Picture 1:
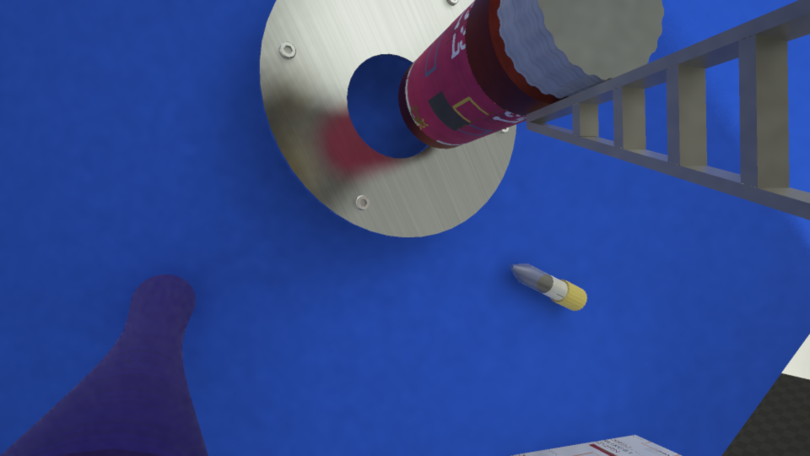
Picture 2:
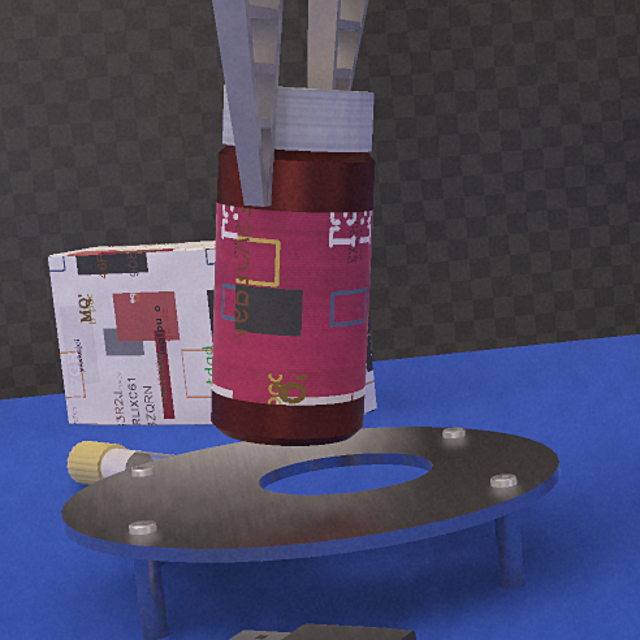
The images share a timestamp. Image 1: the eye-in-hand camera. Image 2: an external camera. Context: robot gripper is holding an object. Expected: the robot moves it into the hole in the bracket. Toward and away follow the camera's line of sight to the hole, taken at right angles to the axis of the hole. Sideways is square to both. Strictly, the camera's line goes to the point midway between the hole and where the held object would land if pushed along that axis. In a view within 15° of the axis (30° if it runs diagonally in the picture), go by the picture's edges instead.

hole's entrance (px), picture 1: (396, 106)
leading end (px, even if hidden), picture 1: (439, 103)
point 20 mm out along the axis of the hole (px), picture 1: (424, 89)
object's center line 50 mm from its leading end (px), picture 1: (529, 45)
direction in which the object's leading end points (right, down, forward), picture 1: [-0.34, -0.01, 0.94]
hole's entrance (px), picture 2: (345, 472)
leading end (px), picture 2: (287, 430)
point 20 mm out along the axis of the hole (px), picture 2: (336, 380)
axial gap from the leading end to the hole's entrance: 9.5 mm
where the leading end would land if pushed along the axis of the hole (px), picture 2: (291, 473)
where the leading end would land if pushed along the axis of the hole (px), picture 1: (426, 110)
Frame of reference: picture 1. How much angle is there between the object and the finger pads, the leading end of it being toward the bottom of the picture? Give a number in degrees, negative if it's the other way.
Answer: 0.0
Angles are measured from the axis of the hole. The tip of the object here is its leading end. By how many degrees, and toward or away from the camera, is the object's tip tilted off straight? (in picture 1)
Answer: 7.4 degrees, away from the camera.
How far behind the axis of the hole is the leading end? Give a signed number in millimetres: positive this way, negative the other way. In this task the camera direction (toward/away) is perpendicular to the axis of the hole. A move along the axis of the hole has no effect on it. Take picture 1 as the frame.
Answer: 10.6
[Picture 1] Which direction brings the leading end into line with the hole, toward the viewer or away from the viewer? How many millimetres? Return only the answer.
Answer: toward, 10.6 mm
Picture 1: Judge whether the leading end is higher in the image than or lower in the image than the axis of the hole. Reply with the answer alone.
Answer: lower
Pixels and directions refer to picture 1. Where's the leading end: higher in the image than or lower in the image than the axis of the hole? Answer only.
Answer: lower
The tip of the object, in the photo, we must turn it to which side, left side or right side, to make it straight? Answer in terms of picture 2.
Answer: right
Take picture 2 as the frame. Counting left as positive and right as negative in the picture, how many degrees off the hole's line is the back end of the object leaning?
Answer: -7.8°
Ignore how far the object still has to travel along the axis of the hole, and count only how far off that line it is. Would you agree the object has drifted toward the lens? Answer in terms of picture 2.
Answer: No
